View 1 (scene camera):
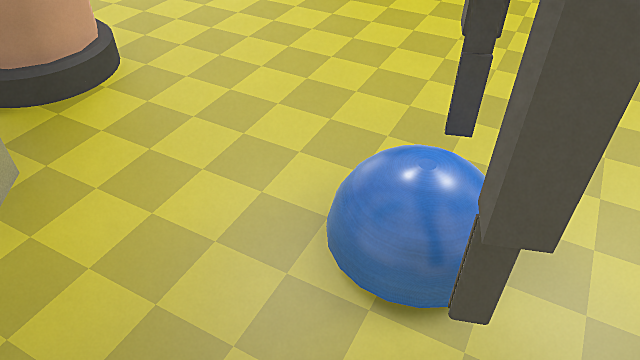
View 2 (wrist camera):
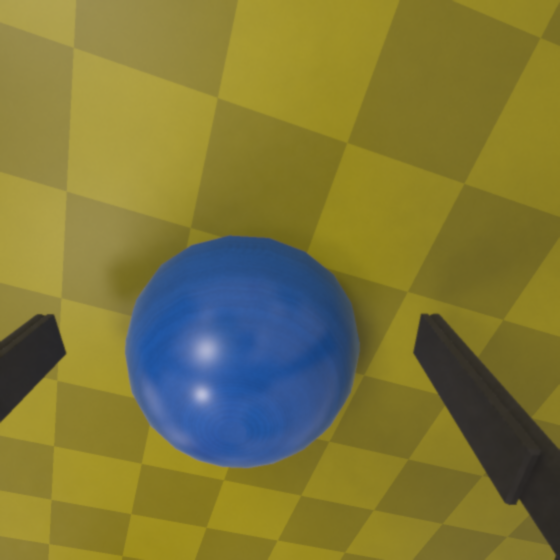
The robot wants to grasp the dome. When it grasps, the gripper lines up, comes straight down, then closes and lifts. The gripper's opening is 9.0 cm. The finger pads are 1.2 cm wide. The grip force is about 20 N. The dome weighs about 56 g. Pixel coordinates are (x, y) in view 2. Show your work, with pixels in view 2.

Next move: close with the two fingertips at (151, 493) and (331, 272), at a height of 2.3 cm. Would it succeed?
Way in: clear.
The fingers overlap it by 1.2 cm from their tips.
They meet a corner or a slope.
That's too steep for friction to hold.
Answer: No
